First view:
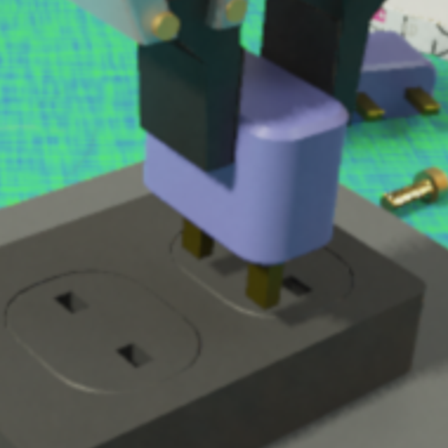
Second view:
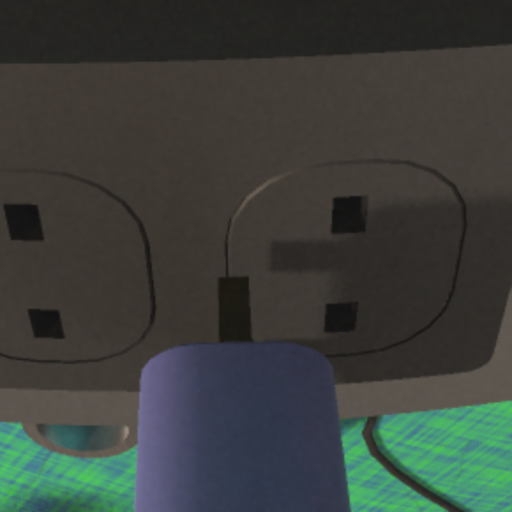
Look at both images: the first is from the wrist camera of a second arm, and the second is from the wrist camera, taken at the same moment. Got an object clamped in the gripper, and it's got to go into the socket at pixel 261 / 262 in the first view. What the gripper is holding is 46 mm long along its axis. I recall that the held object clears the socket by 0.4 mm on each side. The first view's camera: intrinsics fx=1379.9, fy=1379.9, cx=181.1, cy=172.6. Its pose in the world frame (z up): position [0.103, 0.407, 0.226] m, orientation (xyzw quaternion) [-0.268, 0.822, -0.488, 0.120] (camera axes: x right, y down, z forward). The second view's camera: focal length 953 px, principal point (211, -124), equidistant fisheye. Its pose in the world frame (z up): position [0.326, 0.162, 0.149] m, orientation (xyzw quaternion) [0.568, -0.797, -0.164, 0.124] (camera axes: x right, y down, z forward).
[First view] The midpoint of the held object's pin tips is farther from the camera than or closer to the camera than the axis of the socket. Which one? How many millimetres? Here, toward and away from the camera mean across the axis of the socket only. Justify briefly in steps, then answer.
The first view: tip at (228, 276), socket at (261, 262)
The second view: tip at (231, 339), socket at (345, 269)
Let g be the gap along the axis, d the offset away from the first view's camera, and s the offset to the right in the first view
s ≈ -6.8 mm
In the first view it looks -3.7 mm out along the axis: 0.84 g + 0.55 d + 0.01 s = -3.7
In the second view it looks 7.6 mm out along the axis: 0.74 g - 0.39 d + 0.54 s = 7.6
Solving: g = 6.5 mm, d = -16.5 mm
So: 16.5 mm closer

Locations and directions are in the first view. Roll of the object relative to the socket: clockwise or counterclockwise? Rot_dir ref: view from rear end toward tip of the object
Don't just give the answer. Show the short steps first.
Across its tip, its midline runs from (221, 279) to (236, 274)
Matched to the socket, that would run from (221, 279) to (235, 273)
So it's rolled about 2° clockwise
So: clockwise
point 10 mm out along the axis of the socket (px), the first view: (265, 224)
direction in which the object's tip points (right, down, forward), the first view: [-0.06, 0.87, 0.49]
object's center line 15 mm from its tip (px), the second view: (234, 425)
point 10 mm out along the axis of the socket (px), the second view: (353, 322)
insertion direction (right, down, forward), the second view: [-0.01, -0.40, 0.92]
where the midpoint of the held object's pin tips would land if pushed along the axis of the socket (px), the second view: (230, 306)
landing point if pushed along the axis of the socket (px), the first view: (226, 301)
